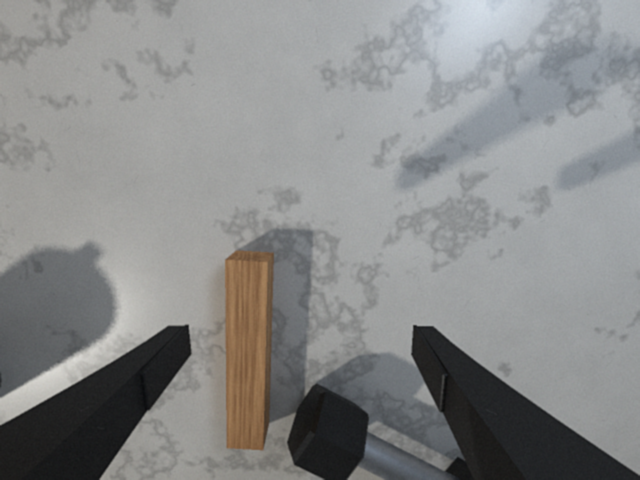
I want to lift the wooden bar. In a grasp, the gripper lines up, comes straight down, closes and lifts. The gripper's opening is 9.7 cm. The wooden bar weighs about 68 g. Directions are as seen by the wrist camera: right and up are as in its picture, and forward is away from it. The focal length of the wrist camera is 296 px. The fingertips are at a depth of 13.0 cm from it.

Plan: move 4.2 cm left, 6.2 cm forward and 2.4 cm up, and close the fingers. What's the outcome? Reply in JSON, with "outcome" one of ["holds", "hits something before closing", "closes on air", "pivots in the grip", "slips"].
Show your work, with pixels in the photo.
Open fingertips: (167, 270) and (316, 270)
Their height above the table: 3.3 cm
Way in: clear.
Between the pads: nothing. They close 0.7 cm short of it.
Answer: {"outcome": "closes on air"}

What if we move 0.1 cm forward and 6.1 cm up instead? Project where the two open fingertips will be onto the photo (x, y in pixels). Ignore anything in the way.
(191, 201) and (410, 201)

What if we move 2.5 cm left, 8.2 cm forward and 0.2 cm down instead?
(206, 303) and (341, 303)

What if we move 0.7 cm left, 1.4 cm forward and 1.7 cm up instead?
(188, 293) and (387, 293)
